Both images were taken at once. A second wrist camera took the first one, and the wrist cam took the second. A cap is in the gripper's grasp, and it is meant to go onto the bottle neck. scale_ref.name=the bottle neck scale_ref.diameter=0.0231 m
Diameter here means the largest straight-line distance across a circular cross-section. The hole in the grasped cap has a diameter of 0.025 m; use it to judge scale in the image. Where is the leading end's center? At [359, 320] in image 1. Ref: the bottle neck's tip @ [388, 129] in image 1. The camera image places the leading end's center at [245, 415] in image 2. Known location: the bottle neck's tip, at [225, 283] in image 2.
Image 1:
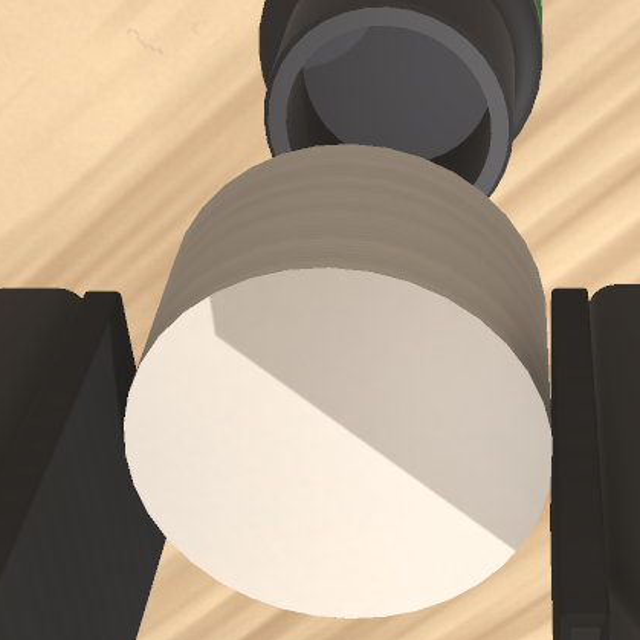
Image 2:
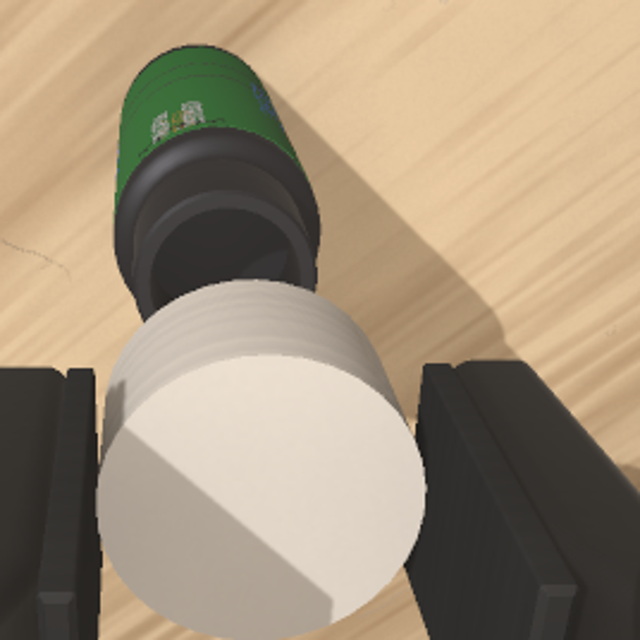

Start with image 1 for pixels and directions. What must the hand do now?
It's lined up and straight, so push it straight on.
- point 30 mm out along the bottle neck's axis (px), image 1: [361, 286]
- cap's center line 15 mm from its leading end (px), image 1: [343, 436]
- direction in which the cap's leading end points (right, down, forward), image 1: [-0.01, -0.65, 0.76]
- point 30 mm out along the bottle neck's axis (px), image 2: [244, 387]
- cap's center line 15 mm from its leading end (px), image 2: [257, 492]
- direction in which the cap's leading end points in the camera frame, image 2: [0.01, -0.50, 0.87]
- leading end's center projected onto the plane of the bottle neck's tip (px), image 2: [222, 285]
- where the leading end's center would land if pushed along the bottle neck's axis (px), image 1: [392, 125]

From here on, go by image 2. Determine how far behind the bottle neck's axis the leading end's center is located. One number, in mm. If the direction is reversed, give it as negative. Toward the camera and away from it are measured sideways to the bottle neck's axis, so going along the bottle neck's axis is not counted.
0.2
